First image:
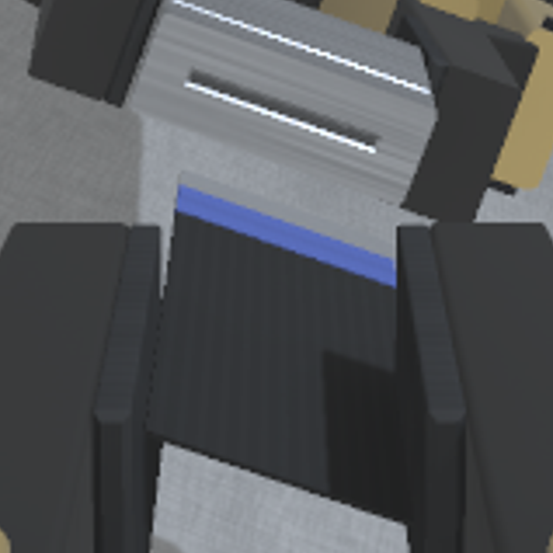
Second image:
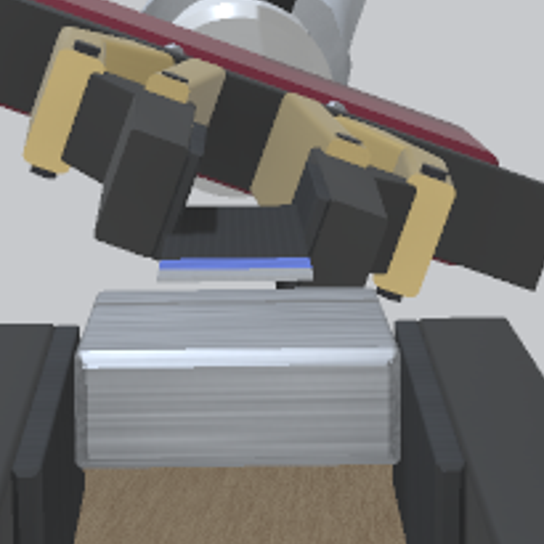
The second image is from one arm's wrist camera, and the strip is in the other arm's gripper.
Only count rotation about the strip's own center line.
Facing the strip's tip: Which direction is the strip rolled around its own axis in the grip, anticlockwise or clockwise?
anticlockwise
